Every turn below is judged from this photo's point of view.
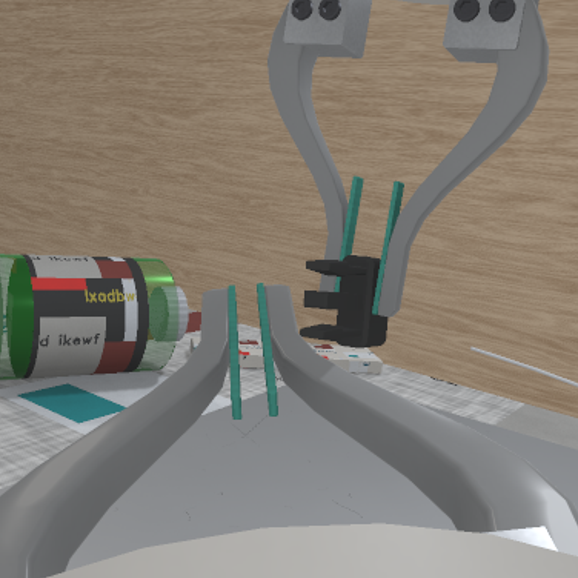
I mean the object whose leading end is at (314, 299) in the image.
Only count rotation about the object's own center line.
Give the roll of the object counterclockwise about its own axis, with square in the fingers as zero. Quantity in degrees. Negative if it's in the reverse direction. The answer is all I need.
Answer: 5.8
